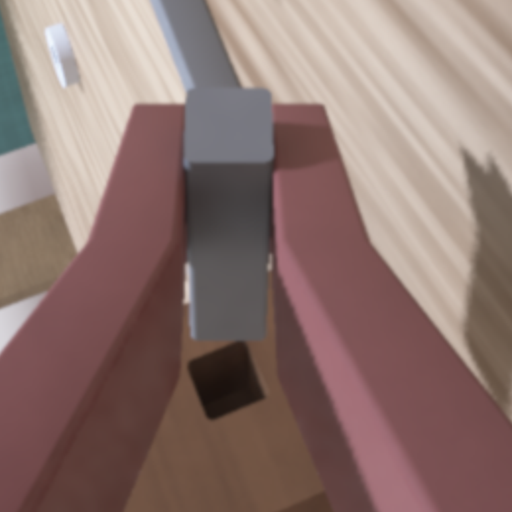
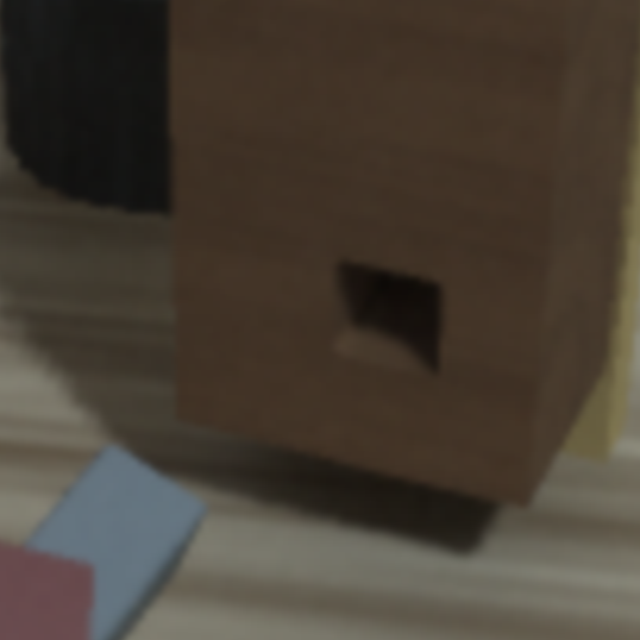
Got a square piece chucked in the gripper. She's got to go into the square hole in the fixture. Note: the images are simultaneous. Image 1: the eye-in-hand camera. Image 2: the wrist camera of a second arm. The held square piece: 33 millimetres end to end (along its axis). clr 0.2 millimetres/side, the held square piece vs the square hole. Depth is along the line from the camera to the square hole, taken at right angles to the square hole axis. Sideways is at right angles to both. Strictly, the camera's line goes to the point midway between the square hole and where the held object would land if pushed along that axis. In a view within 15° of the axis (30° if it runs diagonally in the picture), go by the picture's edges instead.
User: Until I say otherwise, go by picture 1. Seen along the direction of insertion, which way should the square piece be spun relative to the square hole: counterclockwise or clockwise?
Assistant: It should be spun counterclockwise.
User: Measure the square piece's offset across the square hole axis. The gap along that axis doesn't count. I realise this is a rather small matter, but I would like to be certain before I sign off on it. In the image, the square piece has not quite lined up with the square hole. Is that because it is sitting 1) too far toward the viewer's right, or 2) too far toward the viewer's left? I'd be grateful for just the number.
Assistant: 1
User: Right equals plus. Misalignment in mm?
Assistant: 1.0 mm
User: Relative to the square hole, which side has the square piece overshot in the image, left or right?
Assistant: Right
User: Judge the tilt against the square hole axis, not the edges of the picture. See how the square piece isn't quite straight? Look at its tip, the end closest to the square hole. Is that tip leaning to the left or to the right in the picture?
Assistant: Left
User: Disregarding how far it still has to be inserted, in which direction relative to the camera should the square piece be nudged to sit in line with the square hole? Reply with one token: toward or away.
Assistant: away
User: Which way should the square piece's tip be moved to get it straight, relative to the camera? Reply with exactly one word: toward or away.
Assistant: toward
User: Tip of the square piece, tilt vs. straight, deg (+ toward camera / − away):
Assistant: -2°
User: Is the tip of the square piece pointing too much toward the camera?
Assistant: No
